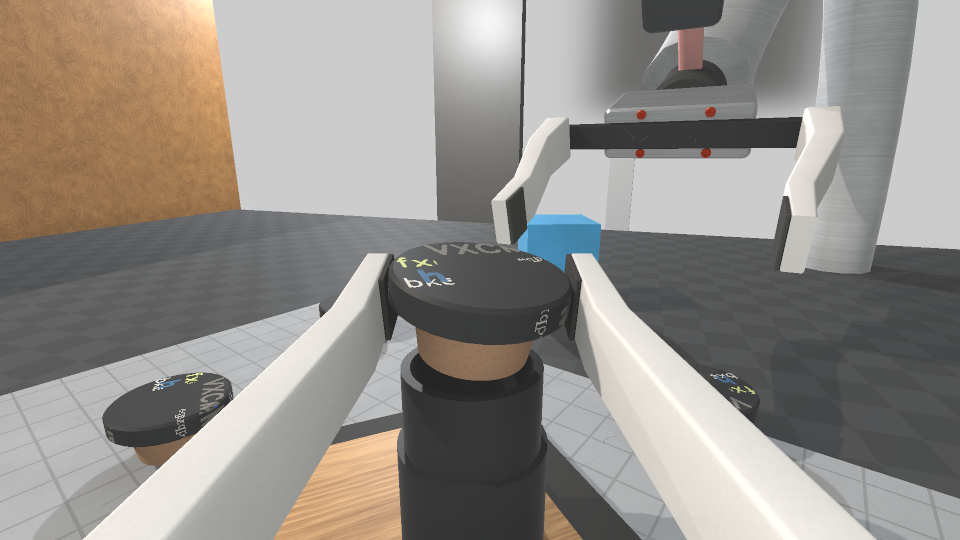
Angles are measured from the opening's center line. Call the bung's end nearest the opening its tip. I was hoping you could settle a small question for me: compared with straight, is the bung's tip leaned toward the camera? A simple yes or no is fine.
No
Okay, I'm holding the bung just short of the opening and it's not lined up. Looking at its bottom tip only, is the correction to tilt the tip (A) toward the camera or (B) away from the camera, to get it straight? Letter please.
A
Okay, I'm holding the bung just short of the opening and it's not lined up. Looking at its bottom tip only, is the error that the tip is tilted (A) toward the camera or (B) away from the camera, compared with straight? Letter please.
B
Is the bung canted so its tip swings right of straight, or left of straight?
Left
